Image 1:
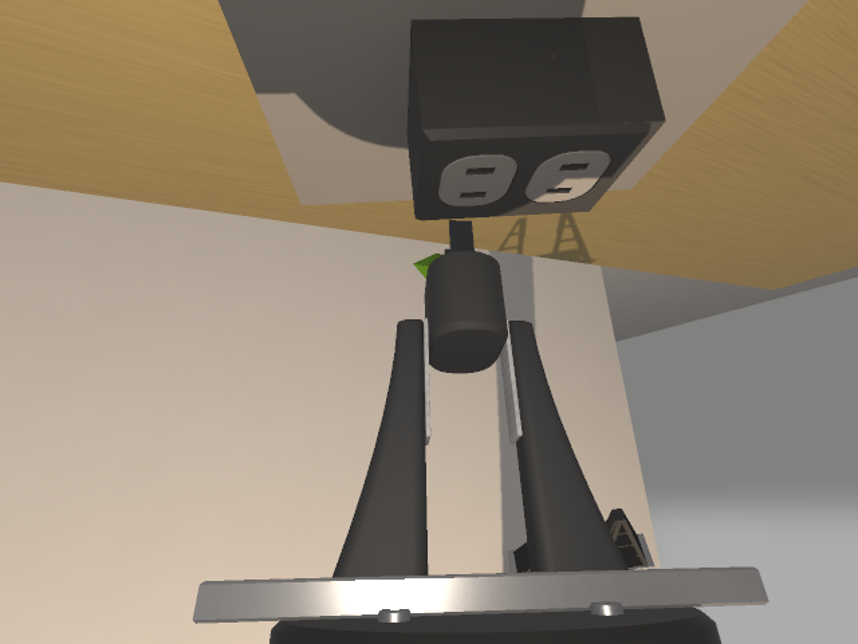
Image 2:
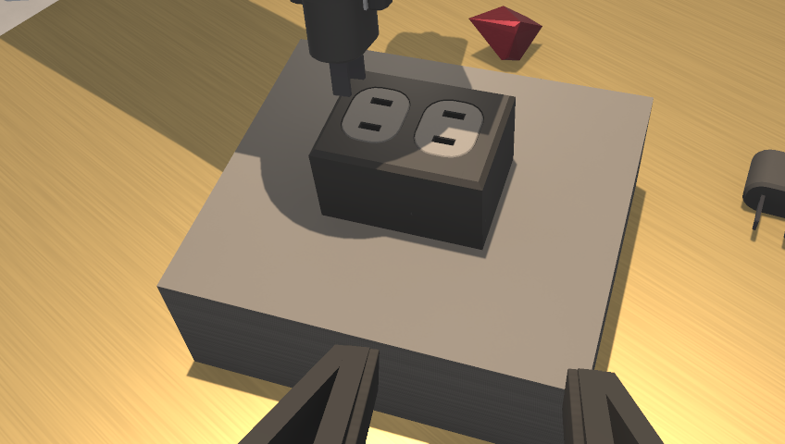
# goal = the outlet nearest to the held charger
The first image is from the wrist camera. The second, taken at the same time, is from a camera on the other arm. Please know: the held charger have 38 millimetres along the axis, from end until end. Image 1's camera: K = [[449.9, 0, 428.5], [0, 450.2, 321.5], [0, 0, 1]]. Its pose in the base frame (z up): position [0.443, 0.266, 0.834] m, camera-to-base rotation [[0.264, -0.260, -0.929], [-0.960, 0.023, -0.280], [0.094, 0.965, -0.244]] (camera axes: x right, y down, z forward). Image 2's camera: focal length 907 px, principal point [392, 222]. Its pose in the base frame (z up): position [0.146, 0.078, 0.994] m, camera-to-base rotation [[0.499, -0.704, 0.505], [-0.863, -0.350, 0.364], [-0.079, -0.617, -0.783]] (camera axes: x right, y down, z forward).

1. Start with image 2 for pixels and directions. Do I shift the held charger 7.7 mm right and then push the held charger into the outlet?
No. Tilt the held charger's rear end 15° closer to the camera, pivoting on its tip. Then make that move, and push it straight in.
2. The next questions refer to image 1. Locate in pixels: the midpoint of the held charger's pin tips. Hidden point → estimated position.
[457, 236]
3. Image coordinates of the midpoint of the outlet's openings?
[476, 183]
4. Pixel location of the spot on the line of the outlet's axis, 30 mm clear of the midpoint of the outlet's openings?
[489, 280]
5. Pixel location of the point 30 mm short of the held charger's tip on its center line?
[463, 326]
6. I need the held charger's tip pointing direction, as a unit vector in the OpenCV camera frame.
[-0.02, -0.87, 0.49]
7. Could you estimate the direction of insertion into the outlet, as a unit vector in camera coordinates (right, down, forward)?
[-0.09, -0.97, 0.24]
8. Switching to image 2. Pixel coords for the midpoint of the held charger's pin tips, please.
[349, 87]
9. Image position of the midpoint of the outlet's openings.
[375, 114]
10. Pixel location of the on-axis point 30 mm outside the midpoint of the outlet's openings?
[367, 49]
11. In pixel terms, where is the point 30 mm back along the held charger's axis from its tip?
[340, 4]
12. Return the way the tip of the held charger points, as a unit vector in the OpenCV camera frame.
[0.08, 0.81, 0.59]
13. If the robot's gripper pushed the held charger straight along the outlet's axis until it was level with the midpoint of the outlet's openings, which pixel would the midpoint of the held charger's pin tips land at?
[354, 117]
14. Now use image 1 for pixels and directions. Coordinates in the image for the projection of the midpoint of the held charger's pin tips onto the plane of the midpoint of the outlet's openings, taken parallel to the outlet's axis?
[451, 190]
